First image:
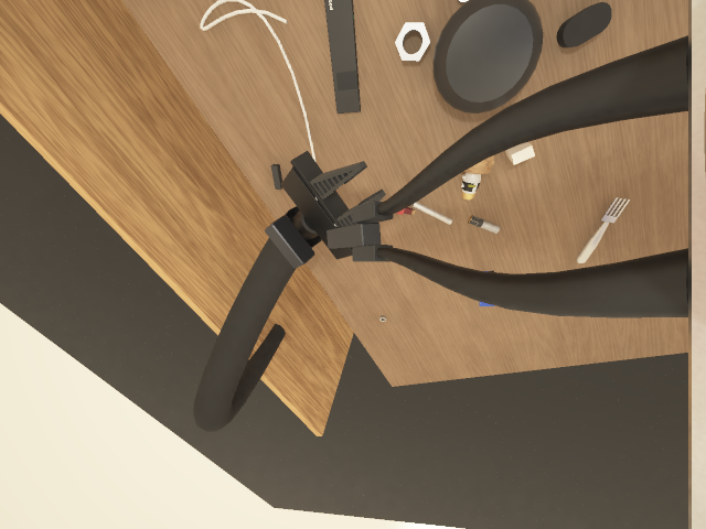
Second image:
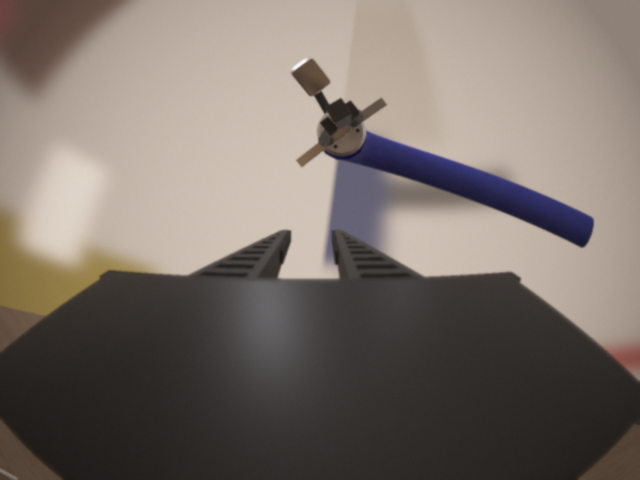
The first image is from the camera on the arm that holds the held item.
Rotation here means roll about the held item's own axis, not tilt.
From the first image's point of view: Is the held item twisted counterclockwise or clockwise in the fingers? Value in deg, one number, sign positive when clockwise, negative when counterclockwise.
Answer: -6
